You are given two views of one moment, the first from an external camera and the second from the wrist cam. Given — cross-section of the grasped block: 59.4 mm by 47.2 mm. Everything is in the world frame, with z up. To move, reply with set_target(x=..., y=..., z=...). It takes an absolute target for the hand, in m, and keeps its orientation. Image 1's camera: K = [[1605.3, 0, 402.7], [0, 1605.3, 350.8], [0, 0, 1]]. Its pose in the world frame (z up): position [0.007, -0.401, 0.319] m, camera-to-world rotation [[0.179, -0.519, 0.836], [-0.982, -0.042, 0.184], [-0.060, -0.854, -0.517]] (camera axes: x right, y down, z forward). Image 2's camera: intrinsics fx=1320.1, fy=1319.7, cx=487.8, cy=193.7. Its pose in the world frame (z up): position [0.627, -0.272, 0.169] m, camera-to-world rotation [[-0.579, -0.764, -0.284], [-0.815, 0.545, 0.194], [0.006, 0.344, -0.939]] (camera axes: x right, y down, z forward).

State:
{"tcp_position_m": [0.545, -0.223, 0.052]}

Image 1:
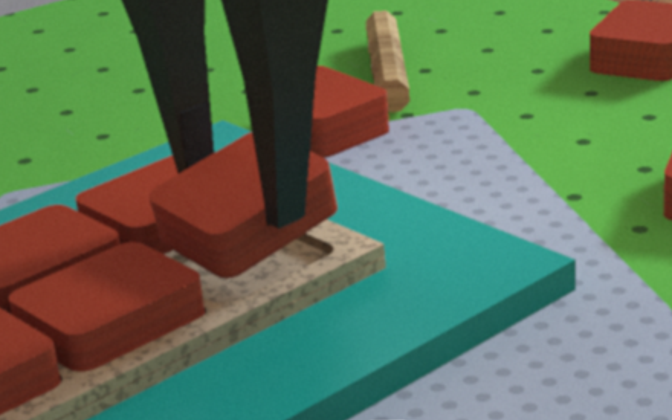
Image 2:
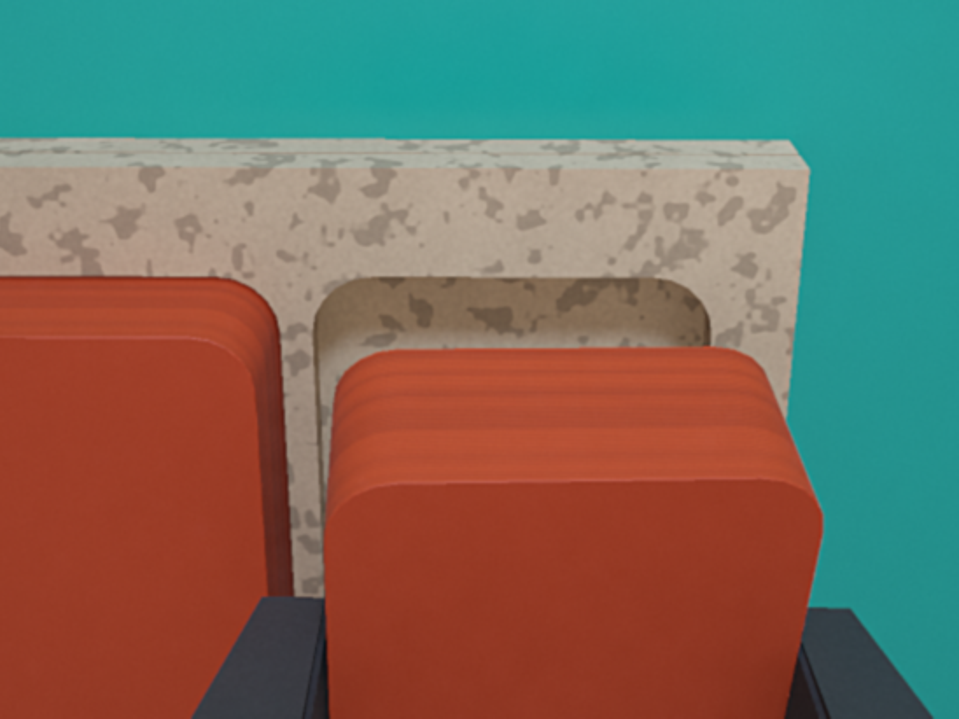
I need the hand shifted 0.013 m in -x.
set_target(x=0.532, y=-0.223, z=0.052)
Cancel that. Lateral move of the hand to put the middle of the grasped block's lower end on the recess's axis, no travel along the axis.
set_target(x=0.545, y=-0.219, z=0.052)
